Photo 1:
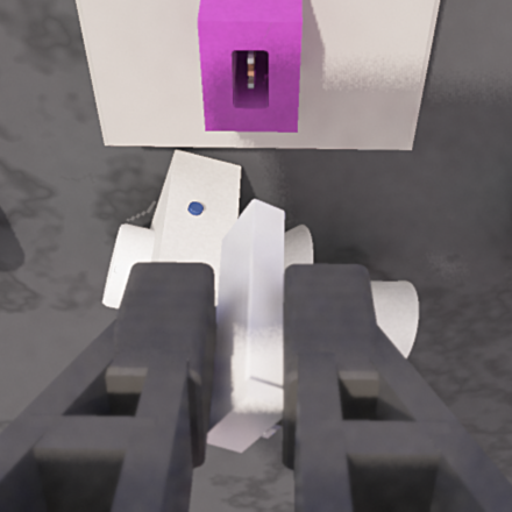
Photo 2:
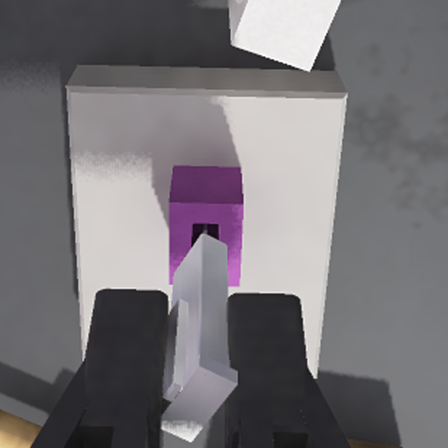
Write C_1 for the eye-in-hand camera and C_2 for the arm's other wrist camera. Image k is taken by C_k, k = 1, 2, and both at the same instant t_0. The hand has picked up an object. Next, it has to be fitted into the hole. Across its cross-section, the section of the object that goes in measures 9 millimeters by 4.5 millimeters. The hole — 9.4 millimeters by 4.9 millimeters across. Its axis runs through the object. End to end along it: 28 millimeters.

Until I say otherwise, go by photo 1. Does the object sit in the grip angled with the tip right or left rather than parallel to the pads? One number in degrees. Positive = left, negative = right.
0.0
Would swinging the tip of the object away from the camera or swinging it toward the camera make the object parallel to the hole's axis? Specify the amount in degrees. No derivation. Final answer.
0.0°
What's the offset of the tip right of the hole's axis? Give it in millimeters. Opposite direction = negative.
+1
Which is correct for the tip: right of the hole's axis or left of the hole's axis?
right
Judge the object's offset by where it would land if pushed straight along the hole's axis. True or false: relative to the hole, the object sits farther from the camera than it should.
True
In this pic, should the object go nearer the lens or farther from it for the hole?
Nearer
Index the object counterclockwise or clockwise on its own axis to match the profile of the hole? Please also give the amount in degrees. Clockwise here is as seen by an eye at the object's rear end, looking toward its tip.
counterclockwise, 29.2°
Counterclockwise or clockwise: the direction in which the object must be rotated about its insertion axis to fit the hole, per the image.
counterclockwise
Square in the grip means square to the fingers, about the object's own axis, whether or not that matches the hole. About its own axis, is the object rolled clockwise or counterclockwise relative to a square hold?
clockwise
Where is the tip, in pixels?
[252, 225]
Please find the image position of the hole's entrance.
[250, 80]
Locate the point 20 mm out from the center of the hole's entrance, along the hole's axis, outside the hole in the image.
[245, 182]
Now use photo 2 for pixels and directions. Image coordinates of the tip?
[200, 259]
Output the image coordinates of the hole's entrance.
[205, 245]
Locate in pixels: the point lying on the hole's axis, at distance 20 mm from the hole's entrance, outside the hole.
[203, 320]
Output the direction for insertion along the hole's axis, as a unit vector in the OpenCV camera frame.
[0.02, -0.39, 0.92]
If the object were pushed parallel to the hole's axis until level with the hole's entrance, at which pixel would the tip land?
[202, 199]
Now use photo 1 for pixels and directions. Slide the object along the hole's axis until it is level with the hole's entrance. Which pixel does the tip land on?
[256, 135]
